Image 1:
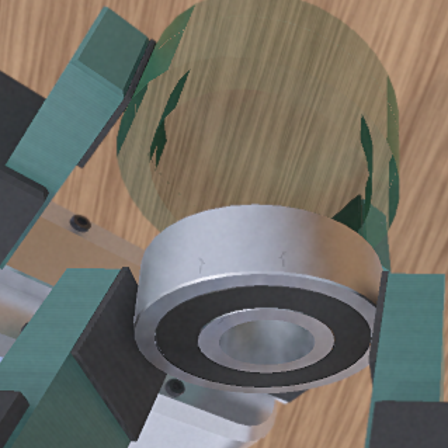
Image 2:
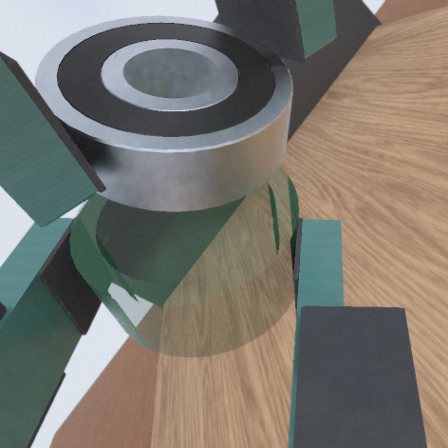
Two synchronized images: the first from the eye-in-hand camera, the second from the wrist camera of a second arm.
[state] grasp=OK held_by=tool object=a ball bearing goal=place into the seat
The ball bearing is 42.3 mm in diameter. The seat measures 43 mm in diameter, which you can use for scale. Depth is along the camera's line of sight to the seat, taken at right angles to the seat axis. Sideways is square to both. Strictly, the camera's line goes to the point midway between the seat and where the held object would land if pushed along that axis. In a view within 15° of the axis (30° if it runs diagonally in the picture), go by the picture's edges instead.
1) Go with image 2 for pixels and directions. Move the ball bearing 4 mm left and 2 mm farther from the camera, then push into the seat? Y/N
No. Swing the ball bearing's back end 8 degrees left and 5 degrees farther from the camera, pivoting on its leading end. Then make that move, and push it straight in.
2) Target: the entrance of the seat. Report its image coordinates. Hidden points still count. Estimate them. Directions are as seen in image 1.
[264, 188]
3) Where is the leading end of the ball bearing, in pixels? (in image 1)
[267, 282]
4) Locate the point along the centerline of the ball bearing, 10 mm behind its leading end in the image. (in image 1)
[267, 330]
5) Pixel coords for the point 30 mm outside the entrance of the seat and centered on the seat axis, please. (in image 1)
[241, 303]
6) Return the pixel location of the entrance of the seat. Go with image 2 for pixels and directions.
[187, 210]
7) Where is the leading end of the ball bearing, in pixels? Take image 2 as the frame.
[180, 133]
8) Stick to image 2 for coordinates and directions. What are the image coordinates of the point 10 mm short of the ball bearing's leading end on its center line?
[174, 86]
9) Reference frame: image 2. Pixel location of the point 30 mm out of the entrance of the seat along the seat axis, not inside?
[145, 95]
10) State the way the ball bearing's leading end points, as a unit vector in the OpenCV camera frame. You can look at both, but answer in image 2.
[-0.14, 0.60, 0.79]
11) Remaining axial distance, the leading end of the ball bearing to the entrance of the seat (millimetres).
22 mm
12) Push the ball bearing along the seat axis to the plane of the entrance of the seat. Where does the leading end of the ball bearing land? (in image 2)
[205, 212]
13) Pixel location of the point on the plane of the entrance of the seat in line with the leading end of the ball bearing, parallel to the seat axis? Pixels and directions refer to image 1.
[281, 202]
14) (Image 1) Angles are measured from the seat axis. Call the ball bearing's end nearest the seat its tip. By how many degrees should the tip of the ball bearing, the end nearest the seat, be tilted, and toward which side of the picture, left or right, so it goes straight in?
8° to the right
